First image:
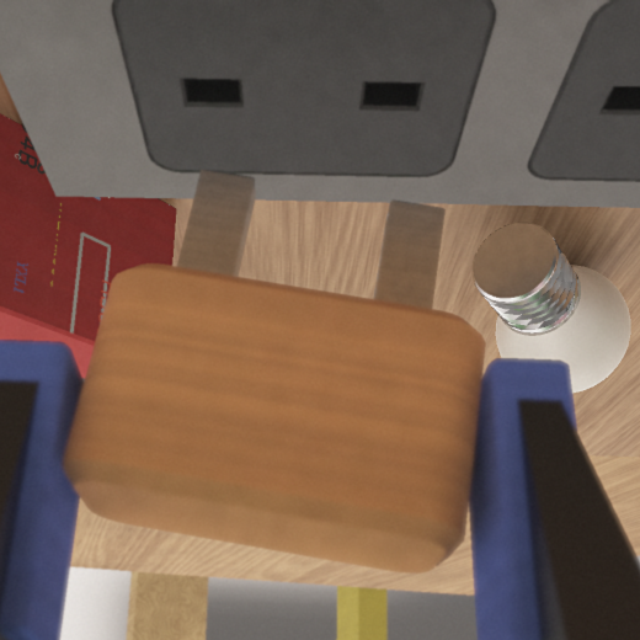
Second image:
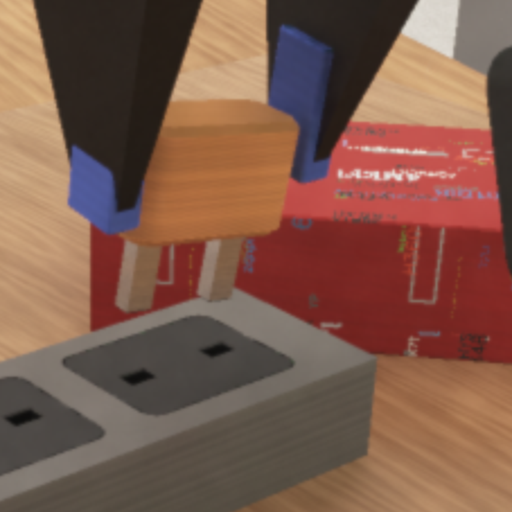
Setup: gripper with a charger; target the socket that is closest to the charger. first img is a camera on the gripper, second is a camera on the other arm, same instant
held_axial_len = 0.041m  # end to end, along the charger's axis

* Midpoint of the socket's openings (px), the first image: [301, 95]
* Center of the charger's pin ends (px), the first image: [322, 196]
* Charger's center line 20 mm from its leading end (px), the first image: [293, 348]
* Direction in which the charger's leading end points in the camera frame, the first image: [0.17, -0.93, 0.34]
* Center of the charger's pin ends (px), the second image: [174, 303]
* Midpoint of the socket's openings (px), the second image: [178, 362]
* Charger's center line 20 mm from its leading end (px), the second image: [190, 212]
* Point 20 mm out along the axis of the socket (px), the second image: [181, 276]
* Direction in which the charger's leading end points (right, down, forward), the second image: [-0.16, 0.86, 0.48]
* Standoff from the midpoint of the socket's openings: 15 mm
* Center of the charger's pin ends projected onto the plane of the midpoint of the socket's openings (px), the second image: [172, 367]
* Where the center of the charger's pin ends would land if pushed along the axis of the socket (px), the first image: [324, 89]
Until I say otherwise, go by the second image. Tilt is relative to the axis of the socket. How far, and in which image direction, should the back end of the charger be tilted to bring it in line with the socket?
8° to the left
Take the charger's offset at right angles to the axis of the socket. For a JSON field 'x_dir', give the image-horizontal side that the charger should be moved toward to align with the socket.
right
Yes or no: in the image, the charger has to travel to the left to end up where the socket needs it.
No
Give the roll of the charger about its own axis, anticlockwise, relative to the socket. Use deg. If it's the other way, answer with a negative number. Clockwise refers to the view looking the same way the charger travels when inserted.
-1
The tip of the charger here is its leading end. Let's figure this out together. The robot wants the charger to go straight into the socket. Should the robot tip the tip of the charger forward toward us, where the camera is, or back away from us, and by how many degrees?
Back away from us, 3 degrees.
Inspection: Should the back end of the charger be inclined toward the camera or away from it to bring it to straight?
The back end should be inclined 3° toward the camera.
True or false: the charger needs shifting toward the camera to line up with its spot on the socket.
False
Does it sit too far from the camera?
No.
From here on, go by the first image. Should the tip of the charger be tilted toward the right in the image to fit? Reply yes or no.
no
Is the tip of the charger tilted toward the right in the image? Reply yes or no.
yes
